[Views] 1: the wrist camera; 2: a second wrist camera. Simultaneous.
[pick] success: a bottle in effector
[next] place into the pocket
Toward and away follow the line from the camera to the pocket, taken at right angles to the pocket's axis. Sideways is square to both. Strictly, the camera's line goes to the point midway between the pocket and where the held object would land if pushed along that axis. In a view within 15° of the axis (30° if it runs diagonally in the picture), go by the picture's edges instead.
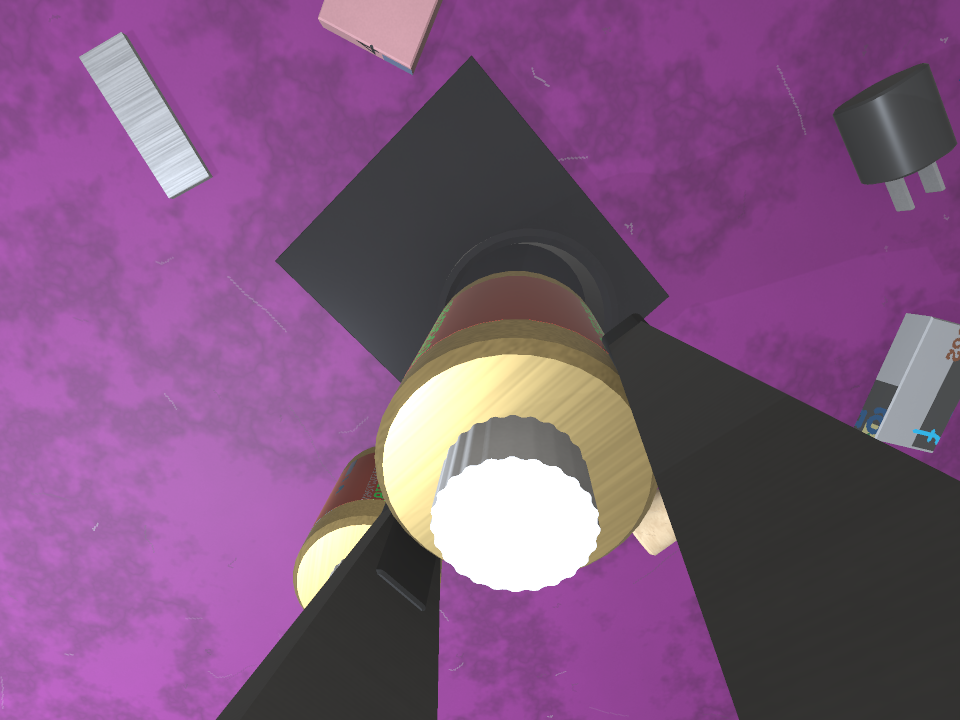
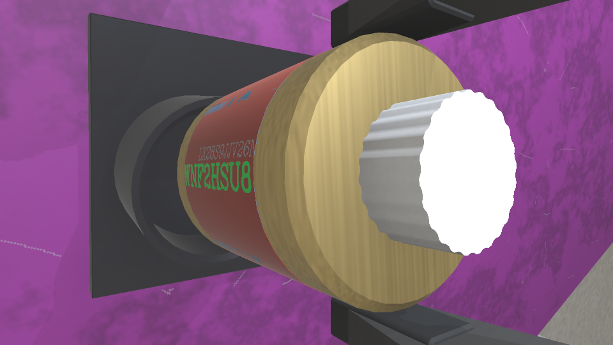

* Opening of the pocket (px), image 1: [527, 323]
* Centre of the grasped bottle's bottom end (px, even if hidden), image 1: [515, 353]
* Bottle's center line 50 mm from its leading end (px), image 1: [514, 444]
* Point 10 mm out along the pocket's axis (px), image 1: [532, 328]
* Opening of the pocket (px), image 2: [225, 185]
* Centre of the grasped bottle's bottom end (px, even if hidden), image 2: [257, 172]
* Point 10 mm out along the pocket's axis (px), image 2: [237, 191]
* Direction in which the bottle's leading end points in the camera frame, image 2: [-0.56, 0.00, 0.83]
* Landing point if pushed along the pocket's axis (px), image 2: [228, 161]
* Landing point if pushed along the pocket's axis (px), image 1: [507, 339]

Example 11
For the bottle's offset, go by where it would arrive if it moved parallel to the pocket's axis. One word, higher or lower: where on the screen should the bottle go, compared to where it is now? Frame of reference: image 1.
higher

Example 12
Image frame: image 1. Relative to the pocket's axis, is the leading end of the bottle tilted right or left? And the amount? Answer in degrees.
Right, 7°

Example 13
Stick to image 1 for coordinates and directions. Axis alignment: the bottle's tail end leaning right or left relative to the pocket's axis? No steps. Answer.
Left

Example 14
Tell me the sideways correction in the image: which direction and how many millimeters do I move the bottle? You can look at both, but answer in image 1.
Right, 6.8 mm

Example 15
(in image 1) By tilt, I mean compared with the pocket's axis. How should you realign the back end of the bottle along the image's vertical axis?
Tilt it up

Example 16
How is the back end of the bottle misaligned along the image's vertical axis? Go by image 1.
Tilted down
